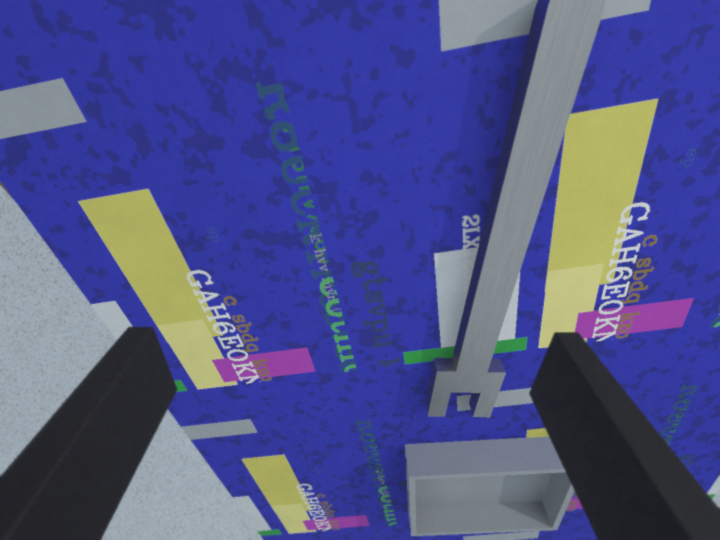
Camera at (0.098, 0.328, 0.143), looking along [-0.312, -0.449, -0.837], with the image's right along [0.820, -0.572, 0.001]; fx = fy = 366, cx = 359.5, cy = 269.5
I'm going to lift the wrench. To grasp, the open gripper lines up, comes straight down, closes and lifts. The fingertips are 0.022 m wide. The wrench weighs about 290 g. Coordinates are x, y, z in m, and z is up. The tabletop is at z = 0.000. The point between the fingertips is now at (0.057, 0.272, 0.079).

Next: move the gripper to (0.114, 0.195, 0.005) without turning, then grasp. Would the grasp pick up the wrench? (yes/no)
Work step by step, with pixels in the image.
Open fingertips: (453, 287) and (652, 289)
Their height above the table: 0.005 m
Way in: clear.
The fingers overlap it by 0.004 m from their tips.
Width at the pads: 0.016 m
Once gripped, the pads press on it head-on.
Weight: about 290 g
Center of mass: (491, 286), 0.000 m horizontally from the middle of where it's gripped
The pads can hold that.
Answer: yes

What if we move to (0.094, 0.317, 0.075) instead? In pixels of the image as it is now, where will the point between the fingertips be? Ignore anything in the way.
(378, 111)
